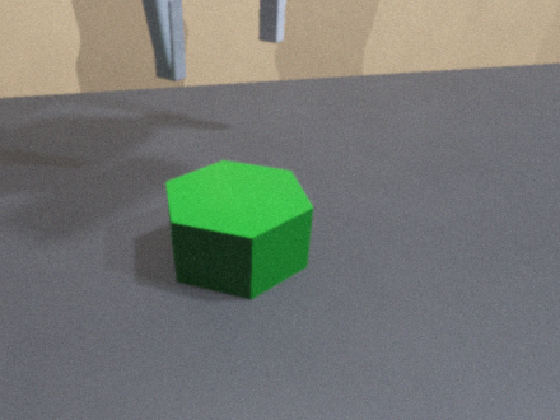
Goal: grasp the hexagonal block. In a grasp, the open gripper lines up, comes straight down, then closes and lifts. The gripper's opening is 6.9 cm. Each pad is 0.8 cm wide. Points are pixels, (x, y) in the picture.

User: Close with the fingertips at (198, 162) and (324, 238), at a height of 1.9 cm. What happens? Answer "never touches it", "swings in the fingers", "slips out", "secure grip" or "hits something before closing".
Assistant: secure grip
